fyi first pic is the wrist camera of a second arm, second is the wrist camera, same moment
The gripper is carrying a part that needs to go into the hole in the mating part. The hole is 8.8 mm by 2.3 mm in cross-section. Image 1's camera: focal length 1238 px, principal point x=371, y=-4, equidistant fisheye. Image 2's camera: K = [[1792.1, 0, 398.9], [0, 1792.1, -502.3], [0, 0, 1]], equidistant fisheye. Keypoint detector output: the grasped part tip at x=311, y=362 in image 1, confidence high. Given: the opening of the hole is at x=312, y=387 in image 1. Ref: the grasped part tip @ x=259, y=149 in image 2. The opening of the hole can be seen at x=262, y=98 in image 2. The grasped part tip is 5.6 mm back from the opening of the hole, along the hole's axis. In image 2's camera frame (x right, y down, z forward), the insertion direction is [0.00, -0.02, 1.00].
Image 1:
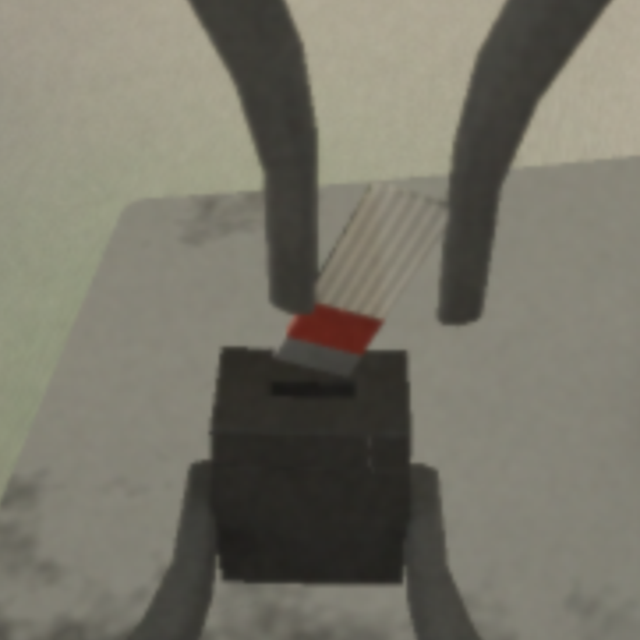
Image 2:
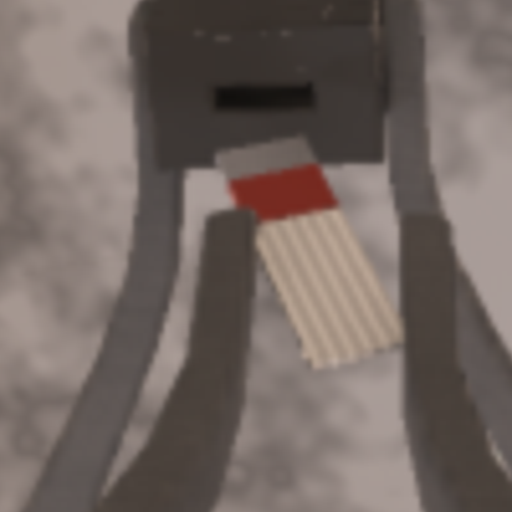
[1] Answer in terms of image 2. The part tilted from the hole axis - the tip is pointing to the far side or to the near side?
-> Near side

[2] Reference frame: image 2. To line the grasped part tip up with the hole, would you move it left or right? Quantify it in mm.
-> 0.7 mm left

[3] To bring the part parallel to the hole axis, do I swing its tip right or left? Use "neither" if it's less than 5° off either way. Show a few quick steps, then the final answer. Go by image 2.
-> Tip at x=259, y=149
20 mm back along its center line: x=333, y=298
If it were straight, that would be at x=237, y=248
The difference has a component of 105.6 px right
At about 13.65 px/mm, that's 105.6 / 13.65 = 7.7 mm
Its back end leans asin(7.7 / 20) = 23° that way, so its tip points left
Answer: Right

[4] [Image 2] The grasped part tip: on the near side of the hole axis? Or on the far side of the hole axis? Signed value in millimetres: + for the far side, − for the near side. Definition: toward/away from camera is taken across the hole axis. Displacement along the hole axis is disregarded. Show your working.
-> Image 2: tip at x=259, y=149, hole at x=262, y=98
Image 1: tip at x=311, y=362, hole at x=312, y=387
Let g be the gap along the axis, d the offset away from image 2's camera, and s the offset to the right in image 2
s ≈ 0.7 mm
In image 2 it looks 4.3 mm out along the axis: 0.35 g + 0.94 d - 0.01 s = 4.3
In image 1 it looks 2.5 mm out along the axis: 0.75 g - 0.63 d - 0.2 s = 2.5
Solving: g = 5.6 mm, d = 2.5 mm
Answer: 2.5

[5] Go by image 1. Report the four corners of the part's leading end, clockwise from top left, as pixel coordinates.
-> x=274, y=348, x=348, y=367, x=347, y=376, x=273, y=358

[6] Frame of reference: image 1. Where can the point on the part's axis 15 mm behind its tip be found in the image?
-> x=365, y=276

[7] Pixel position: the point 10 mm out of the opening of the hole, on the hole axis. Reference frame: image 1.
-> x=312, y=311

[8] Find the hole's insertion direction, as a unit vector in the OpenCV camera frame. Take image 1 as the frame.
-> [-0.03, 0.92, 0.39]

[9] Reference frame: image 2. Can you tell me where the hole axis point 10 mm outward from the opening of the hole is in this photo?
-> x=252, y=140

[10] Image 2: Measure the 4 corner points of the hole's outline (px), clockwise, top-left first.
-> x=210, y=87, x=312, y=84, x=314, y=109, x=212, y=112

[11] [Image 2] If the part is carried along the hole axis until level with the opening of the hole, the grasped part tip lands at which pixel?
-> x=264, y=126

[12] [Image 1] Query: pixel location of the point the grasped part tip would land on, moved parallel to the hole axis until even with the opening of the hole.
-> x=311, y=404
